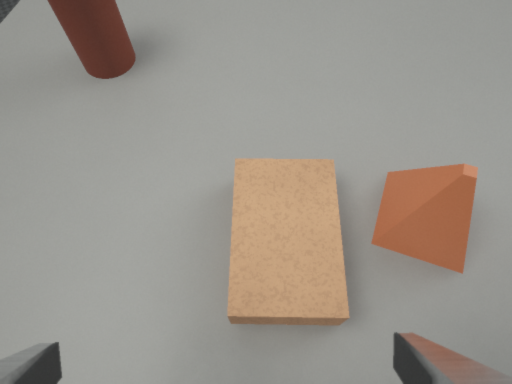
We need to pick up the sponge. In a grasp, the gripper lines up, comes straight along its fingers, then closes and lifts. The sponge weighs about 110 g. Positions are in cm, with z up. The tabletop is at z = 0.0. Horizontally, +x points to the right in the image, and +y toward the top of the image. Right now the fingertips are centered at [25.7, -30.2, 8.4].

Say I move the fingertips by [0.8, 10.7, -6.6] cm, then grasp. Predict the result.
It's held firmly, and lifts cleanly.

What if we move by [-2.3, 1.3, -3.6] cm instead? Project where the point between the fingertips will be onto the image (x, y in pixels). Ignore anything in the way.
[182, 327]

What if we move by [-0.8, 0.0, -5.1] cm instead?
[217, 363]

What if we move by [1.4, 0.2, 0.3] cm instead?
[270, 348]

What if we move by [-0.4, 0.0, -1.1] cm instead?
[217, 356]
